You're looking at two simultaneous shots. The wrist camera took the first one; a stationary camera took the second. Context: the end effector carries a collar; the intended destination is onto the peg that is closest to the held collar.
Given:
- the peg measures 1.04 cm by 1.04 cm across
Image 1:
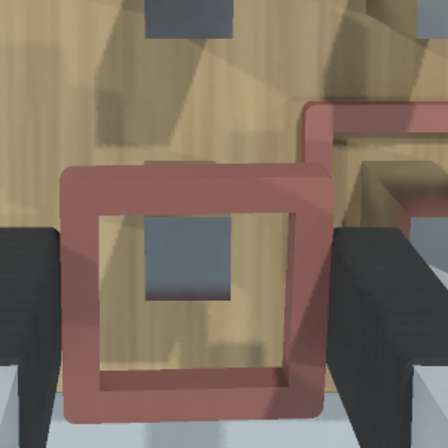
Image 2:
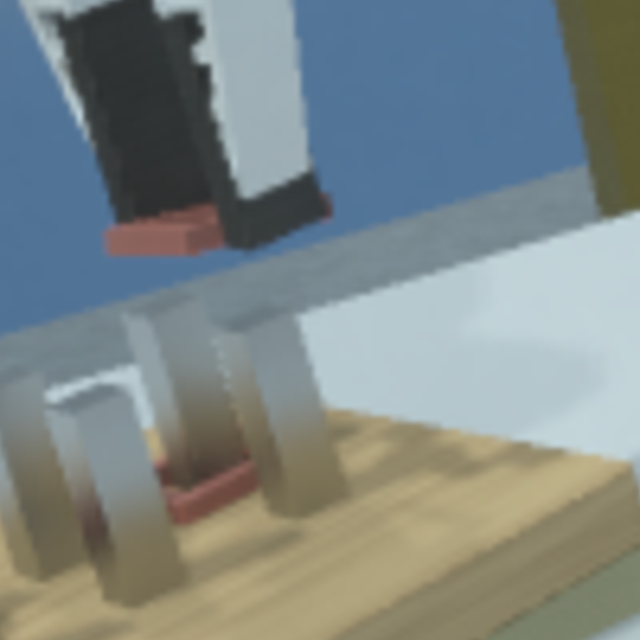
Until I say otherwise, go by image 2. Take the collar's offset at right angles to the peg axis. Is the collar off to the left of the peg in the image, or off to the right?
It's off to the left.
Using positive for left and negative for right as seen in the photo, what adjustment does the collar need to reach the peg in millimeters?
-1.2 mm
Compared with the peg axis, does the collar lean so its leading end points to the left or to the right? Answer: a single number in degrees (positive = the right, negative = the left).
-7
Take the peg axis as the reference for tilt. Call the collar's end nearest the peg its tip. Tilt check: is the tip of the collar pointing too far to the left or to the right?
left
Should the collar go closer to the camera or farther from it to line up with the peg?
Farther
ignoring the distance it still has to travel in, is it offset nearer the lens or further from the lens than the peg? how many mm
nearer the lens, 0.7 mm
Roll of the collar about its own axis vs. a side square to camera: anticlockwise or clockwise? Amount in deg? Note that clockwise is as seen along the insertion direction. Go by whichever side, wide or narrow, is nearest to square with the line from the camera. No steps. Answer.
anticlockwise, 28 degrees
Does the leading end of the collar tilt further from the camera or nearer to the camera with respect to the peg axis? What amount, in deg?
nearer, 7 degrees
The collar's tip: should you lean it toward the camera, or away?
away
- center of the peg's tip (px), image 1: (187,258)
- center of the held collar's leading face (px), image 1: (192,285)
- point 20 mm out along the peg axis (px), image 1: (194,311)
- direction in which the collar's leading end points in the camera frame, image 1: [-0.05, -0.30, 0.95]
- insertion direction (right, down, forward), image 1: [0.00, -0.14, 0.99]
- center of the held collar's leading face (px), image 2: (220,236)
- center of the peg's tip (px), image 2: (253,318)
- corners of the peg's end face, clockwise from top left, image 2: (211,328), (263,303), (294,308), (242,333)
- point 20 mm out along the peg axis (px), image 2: (219,207)
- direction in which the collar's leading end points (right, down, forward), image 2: [0.17, 0.99, 0.00]
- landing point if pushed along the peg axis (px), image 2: (246,321)
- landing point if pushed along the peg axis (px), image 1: (187,247)
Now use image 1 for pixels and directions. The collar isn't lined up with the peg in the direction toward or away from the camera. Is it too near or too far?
Too near
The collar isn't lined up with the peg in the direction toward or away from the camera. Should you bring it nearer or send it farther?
Farther
